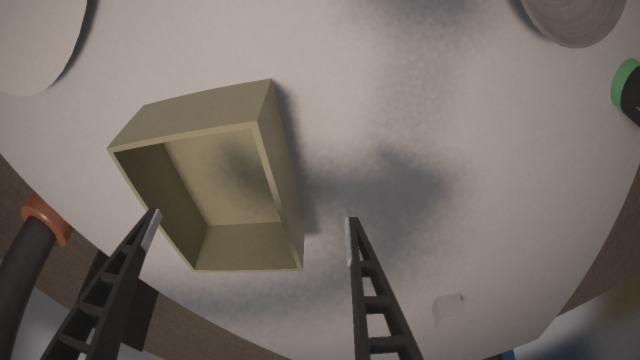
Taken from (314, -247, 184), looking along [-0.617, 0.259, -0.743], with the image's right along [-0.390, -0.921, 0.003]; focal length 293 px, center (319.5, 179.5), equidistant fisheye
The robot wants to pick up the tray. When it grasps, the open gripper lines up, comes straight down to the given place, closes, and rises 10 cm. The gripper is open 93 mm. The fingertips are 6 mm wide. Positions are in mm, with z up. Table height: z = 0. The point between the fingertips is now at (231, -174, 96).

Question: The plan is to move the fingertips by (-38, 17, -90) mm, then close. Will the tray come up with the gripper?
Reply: Yes.

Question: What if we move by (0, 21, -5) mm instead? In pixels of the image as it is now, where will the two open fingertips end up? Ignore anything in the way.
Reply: (141, 214) and (304, 223)

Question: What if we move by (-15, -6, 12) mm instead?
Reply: (180, 245) and (368, 254)
